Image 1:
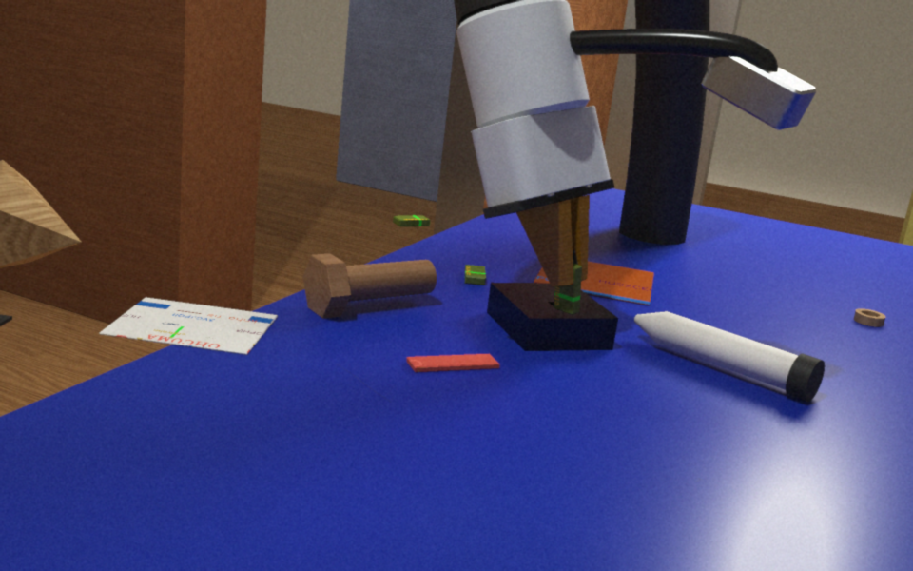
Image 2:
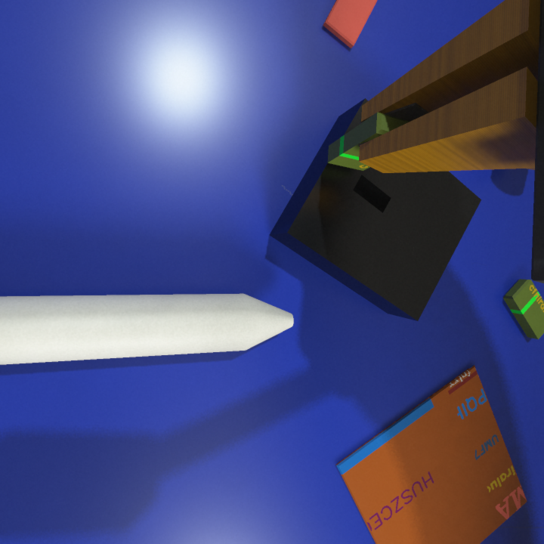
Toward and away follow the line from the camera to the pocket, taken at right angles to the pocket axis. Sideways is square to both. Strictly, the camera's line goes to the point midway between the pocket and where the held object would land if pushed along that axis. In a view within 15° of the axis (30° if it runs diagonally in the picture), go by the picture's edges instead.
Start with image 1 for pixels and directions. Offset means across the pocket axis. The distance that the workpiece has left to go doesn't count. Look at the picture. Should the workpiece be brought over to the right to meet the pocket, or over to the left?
left
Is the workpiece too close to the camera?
Yes.
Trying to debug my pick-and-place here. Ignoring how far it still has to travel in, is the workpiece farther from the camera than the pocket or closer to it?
Closer
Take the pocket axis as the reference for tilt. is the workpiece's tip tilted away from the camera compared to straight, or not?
yes
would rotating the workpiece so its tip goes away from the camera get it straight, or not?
no
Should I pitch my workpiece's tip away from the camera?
No.
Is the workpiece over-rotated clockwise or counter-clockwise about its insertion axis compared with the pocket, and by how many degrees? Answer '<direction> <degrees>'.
counter-clockwise 25.2
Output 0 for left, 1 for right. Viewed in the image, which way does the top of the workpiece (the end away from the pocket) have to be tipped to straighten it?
1
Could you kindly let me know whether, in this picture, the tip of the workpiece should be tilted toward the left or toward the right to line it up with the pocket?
The tip should be tilted toward the left.
